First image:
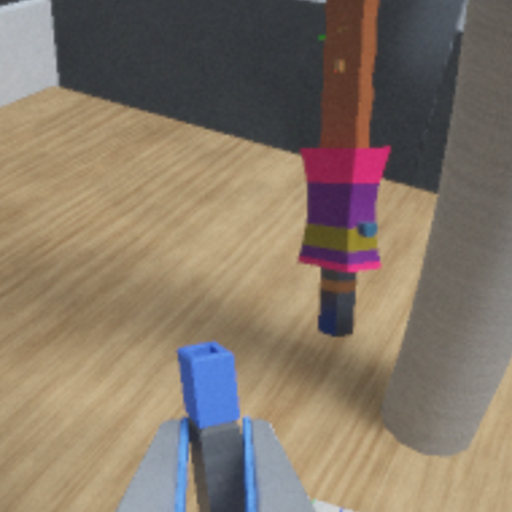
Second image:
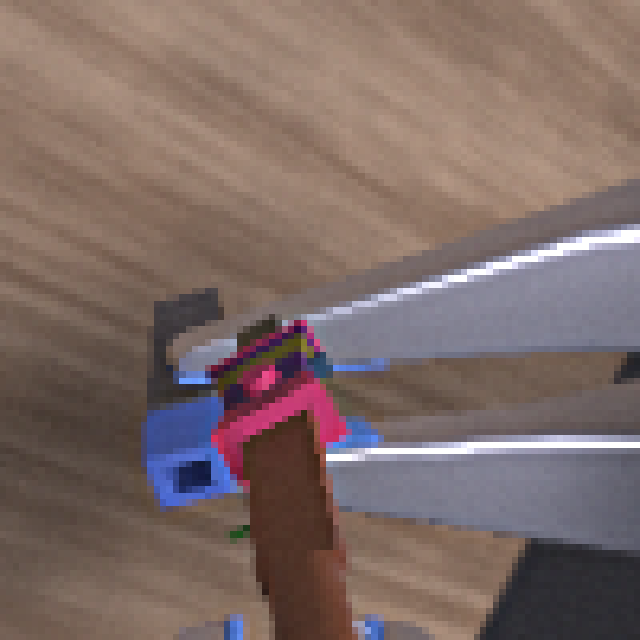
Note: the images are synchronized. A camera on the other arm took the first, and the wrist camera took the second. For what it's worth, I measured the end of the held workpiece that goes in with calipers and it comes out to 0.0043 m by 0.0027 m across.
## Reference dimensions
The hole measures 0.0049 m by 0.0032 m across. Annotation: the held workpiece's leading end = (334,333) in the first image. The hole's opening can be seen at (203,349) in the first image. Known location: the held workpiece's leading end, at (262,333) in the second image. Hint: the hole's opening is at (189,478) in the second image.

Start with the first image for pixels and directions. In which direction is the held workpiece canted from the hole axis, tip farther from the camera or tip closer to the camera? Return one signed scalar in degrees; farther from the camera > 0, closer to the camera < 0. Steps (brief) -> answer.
If it were straight, the held workpiece would be seen about 75° from end-on
It's seen about 75° from end-on
Its back end leans 75 - 75 = 0°
Answer: 0
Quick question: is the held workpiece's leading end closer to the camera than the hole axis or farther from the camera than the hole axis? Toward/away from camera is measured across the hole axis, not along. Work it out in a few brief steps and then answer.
The first image: tip at (334,333), hole at (203,349)
The second image: tip at (262,333), hole at (189,478)
Let g be the gap along the axis, d the offset away from the first image's camera, and s the offset to the right in the first image
s ≈ 18.1 mm
In the first image it looks 0.1 mm out along the axis: 0.96 g + 0.26 d - 0.03 s = 0.1
In the second image it looks 6.7 mm across the axis (right is positive): -1.0 d + 0.07 s = 6.7
Solving: g = 2.1 mm, d = -5.4 mm
Answer: closer
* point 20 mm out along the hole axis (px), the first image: (186,207)
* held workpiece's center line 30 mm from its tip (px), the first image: (347,87)
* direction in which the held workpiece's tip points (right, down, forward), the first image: [0.01, 0.94, 0.33]
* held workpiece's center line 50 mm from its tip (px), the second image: (309,604)
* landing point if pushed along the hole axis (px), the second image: (261,323)
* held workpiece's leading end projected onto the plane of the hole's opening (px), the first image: (335,348)
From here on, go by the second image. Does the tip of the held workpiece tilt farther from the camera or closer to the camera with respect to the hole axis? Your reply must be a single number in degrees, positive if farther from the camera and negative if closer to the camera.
5
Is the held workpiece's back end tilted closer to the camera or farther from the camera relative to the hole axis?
closer
